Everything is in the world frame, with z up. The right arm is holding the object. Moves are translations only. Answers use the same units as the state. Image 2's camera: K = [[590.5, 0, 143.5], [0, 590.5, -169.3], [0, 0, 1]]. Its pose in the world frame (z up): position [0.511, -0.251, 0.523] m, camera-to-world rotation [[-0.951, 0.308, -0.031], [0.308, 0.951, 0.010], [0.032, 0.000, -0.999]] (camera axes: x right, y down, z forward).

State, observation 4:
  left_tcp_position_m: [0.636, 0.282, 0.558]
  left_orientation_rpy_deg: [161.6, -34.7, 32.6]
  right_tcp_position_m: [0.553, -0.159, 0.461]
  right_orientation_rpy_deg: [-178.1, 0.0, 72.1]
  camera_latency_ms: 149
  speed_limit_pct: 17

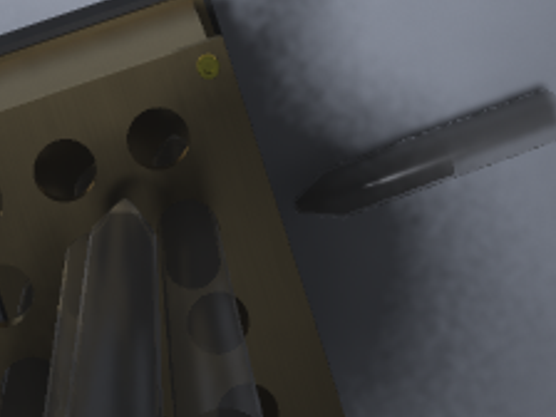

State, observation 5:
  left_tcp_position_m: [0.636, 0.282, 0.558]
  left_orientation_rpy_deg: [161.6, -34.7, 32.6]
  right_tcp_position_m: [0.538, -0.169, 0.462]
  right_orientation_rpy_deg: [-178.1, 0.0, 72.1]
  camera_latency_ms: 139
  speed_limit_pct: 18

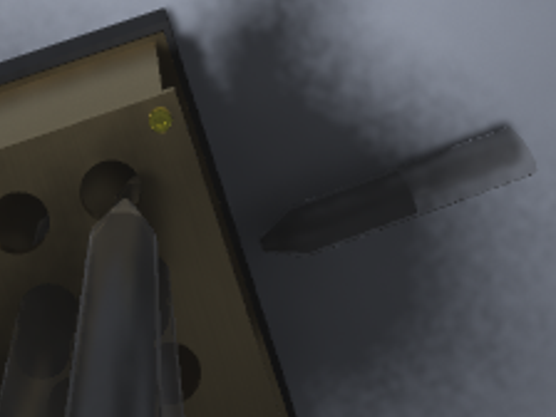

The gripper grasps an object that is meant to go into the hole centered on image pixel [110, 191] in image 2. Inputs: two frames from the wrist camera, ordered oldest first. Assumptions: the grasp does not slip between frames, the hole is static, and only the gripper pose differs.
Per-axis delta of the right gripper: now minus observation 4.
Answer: [-0.015, -0.010, 0.001]
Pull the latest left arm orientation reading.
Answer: [161.6, -34.7, 32.6]
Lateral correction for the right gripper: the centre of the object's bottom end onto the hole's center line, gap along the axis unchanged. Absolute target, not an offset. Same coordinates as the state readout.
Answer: [0.541, -0.170, 0.462]
